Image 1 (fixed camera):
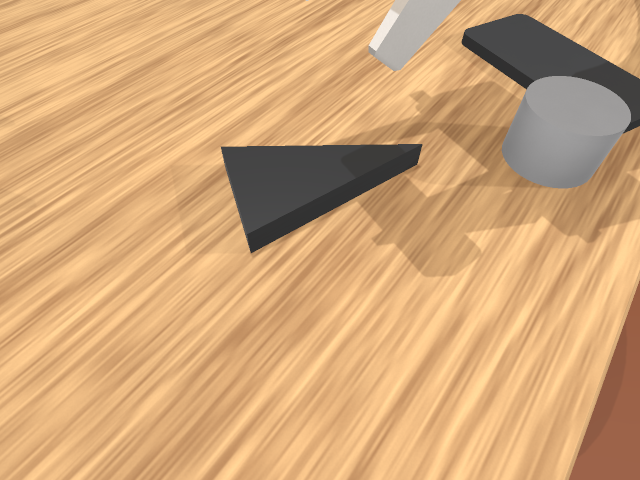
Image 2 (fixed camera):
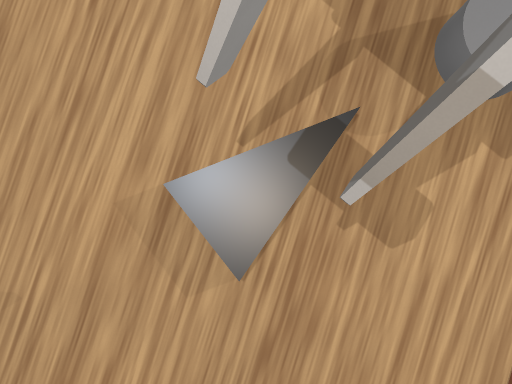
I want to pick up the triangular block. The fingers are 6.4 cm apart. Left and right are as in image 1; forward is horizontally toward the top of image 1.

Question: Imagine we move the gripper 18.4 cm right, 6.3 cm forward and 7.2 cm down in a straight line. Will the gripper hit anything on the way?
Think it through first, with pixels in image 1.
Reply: Path of the gripper's tip: [333, 23] to [612, 92]
Height above the table: 8.7 cm to 1.5 cm
After 13.1 cm, a finger hits the solid steel cylinder at [592, 111].
Answer: Yes
